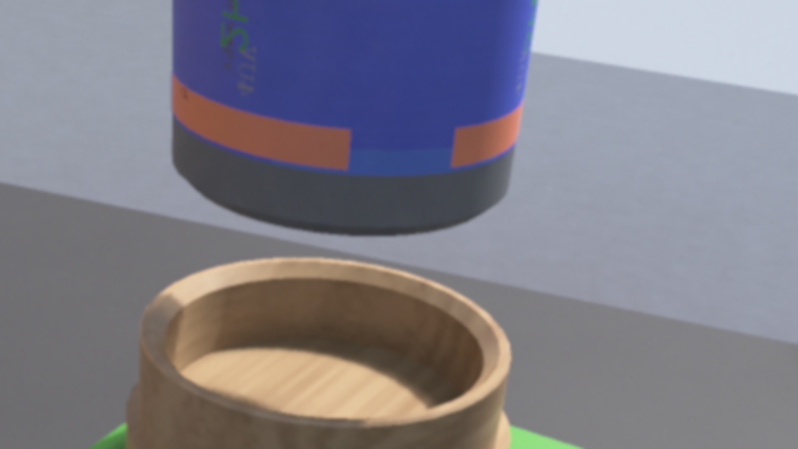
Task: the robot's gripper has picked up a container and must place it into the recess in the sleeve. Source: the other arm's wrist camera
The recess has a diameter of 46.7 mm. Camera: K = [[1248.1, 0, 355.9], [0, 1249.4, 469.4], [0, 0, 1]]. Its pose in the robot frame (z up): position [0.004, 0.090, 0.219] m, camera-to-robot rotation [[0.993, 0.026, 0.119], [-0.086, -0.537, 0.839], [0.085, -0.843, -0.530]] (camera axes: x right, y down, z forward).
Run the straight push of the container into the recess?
Yes. It's lined up and straight, so guide it straight in.

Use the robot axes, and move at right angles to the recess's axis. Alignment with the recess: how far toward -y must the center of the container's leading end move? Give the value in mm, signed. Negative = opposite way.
+0.5

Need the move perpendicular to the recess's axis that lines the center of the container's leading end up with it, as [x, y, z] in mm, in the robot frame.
[-0.3, -0.5, 0.0]

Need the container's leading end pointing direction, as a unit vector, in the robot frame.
[0.00, 0.00, -1.00]

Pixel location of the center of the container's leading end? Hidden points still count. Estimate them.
(340, 178)

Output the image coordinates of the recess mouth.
(326, 330)

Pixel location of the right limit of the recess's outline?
(485, 343)

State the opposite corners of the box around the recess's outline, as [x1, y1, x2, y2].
[164, 265, 486, 410]

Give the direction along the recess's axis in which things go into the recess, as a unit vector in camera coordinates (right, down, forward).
[-0.09, 0.84, 0.53]

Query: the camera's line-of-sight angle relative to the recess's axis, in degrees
64

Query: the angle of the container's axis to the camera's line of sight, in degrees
71

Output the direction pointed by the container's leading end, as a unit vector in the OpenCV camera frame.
[-0.08, 0.84, 0.53]

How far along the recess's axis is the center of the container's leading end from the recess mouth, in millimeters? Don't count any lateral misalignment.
22.6 mm

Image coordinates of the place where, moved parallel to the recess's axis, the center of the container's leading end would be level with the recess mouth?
(328, 329)
